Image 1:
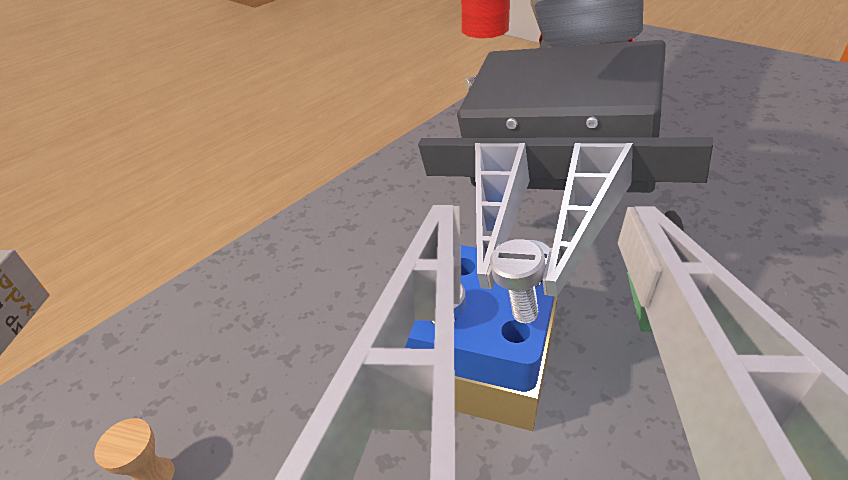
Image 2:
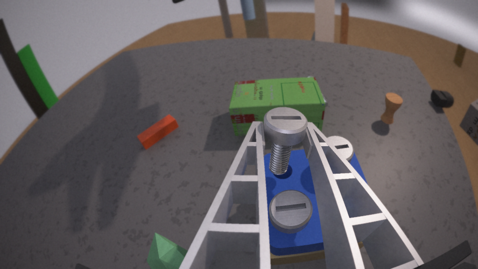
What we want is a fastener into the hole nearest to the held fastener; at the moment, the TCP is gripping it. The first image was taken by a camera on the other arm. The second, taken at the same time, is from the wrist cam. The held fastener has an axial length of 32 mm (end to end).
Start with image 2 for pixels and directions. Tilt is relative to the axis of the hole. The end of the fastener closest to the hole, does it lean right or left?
It leans left.

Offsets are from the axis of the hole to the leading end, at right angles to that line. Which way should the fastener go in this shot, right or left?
It should go right.

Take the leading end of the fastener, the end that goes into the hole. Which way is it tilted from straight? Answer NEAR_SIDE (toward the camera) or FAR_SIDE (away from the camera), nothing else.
NEAR_SIDE

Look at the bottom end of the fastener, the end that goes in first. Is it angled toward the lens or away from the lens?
toward

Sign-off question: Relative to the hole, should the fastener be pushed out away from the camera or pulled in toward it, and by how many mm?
Out away from the camera, 3.7 mm
